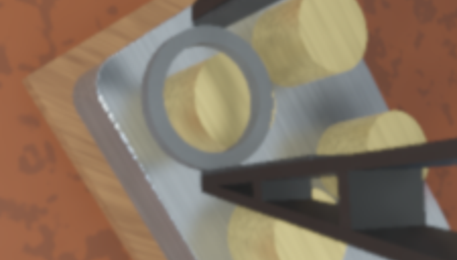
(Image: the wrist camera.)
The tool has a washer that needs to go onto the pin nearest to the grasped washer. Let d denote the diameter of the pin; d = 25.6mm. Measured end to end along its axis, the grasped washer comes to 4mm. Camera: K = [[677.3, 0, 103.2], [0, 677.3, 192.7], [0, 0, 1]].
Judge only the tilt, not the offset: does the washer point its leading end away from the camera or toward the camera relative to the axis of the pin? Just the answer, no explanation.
away
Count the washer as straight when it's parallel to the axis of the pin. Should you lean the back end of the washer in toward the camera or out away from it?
away
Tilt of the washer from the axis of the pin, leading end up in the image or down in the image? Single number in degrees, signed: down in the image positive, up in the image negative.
0
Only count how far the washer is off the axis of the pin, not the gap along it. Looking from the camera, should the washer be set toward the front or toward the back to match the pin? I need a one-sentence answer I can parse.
It should be set toward the back.
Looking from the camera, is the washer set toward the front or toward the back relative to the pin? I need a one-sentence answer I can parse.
It is set toward the front.
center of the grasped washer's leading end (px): (204, 100)
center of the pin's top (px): (236, 100)
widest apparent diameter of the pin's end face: 99 px
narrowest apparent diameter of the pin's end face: 78 px
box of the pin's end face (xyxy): [194, 51, 275, 149]
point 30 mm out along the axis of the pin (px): (321, 73)
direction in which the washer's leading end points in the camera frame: [-0.37, 0.05, 0.93]
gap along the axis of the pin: 2.7 mm
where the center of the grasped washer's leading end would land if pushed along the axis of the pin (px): (198, 102)
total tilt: 5 degrees
